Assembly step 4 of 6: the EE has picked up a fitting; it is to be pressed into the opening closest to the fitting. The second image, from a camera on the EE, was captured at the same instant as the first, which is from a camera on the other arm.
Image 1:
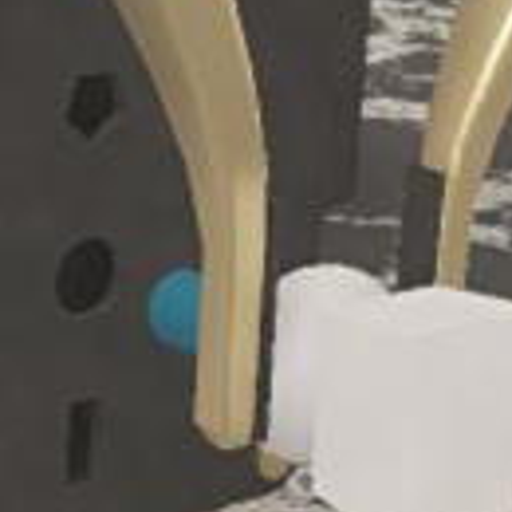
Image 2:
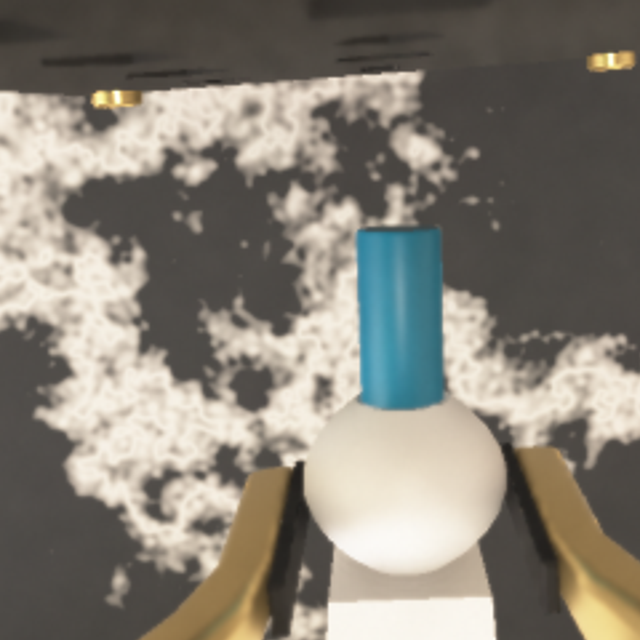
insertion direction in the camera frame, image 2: [-0.08, -0.98, -0.18]
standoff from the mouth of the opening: 14.9 mm
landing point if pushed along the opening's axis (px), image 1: [90, 266]
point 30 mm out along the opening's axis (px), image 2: [409, 384]
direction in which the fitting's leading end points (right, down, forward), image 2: [-0.03, -0.99, -0.13]
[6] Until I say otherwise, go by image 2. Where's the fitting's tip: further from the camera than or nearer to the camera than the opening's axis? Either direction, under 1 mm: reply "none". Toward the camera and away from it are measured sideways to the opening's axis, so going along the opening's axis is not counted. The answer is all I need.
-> nearer
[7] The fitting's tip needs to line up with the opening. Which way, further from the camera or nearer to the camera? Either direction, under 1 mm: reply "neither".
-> further
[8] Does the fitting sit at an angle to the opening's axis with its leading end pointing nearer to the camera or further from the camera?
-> further
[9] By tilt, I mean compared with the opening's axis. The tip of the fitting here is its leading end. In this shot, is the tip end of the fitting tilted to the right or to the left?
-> It's tilted to the right.
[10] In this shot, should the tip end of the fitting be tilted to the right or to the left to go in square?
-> It should be tilted to the left.
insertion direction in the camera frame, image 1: [-0.67, -0.31, 0.68]
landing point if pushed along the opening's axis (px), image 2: [385, 56]
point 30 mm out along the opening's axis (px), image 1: [274, 364]
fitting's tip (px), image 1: [178, 306]
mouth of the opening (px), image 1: [90, 278]
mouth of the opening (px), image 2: [384, 57]
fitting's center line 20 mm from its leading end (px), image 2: [404, 444]
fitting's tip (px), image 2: [398, 228]
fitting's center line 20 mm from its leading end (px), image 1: [302, 357]
